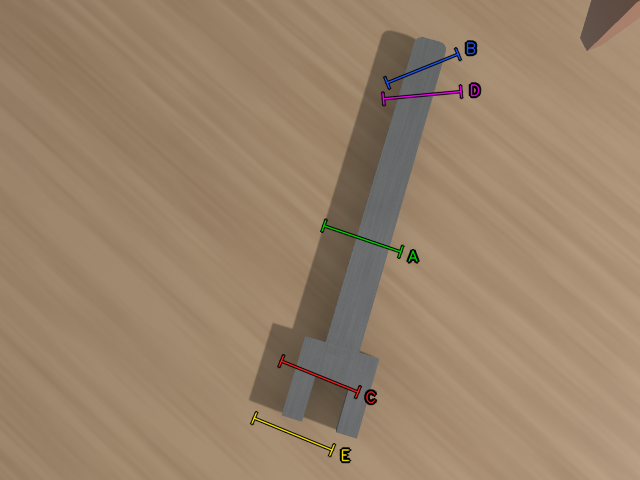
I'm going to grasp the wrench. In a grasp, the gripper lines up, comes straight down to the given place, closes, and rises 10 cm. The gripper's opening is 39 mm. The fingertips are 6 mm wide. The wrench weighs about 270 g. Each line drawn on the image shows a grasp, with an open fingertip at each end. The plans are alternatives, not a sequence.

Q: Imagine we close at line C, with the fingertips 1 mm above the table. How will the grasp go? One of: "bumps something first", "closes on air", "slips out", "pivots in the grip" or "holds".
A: bumps something first

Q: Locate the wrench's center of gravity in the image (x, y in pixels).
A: [372, 244]

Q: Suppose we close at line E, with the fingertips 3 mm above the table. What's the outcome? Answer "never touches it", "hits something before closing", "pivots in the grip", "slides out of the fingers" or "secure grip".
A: never touches it
